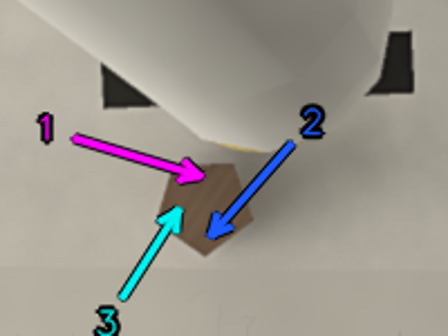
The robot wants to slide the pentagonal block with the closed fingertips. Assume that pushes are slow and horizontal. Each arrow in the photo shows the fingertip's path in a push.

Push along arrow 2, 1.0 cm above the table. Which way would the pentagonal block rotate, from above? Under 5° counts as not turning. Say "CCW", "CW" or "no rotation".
CW
